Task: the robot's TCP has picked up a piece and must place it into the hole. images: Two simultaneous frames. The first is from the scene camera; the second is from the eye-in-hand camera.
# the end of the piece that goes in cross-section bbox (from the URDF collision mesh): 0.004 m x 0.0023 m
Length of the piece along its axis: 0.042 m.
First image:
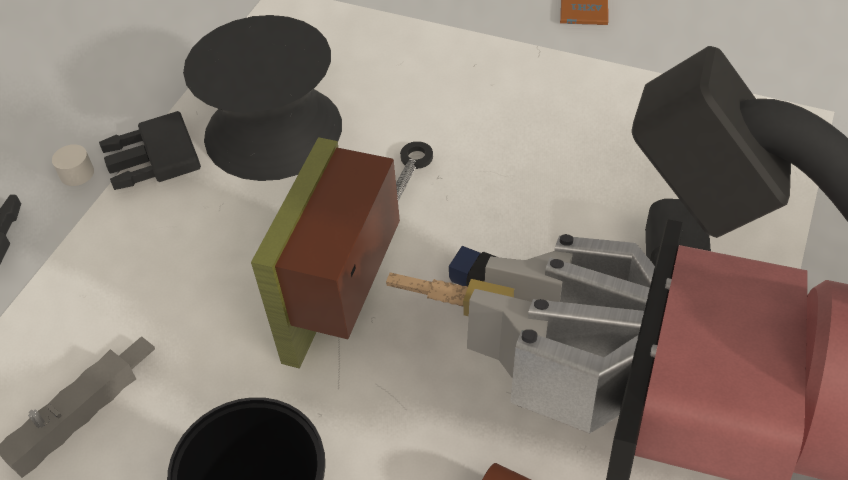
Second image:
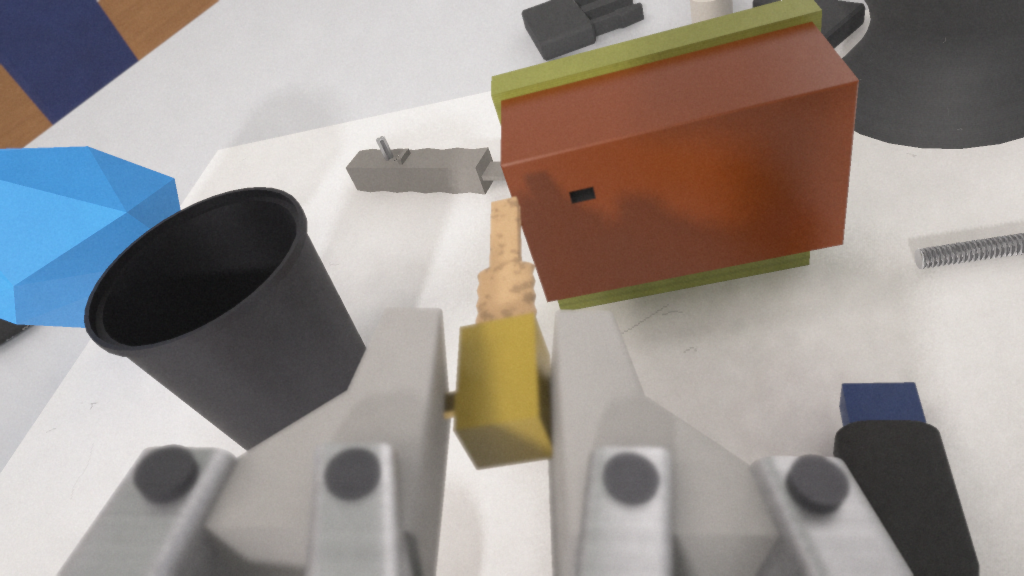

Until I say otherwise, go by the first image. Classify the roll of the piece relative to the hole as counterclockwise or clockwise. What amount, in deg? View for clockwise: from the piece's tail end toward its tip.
0°
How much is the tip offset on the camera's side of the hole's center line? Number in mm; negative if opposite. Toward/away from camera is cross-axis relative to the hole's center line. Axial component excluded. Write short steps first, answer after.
The first image: tip at (388, 278), hole at (353, 270)
The second image: tip at (505, 204), hole at (582, 195)
Let g be the gap along the axis, d the offset away from the first image's camera, and s the offset downward in the first image
s ≈ 0.1 mm
In the first image it looks 11.9 mm out along the axis: 0.96 g + 0.29 d = 11.9
In the second image it looks -11.6 mm across the axis (right is positive): 0.64 d - 0.77 s = -11.6
Solving: g = 17.8 mm, d = -18.0 mm
=> 18.0
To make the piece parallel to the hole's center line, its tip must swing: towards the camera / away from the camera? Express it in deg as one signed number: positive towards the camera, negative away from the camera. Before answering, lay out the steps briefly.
If it were straight, the piece would be seen about 75° from end-on
It's seen about 75° from end-on
Its tail end leans 75 - 75 = 0°
=> 0
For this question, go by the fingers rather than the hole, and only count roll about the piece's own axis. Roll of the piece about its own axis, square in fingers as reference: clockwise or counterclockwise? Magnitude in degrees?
counterclockwise, 16°
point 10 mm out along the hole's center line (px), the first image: (379, 276)
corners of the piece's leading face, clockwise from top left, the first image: (389, 272), (390, 276), (386, 285), (385, 281)
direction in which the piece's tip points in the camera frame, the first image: [-0.95, -0.21, 0.23]
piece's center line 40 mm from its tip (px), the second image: (506, 430)
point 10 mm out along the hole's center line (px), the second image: (587, 230)
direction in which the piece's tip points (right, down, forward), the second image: [-0.01, -0.70, 0.71]
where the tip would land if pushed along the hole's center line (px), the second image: (505, 141)
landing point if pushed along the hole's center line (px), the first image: (338, 267)
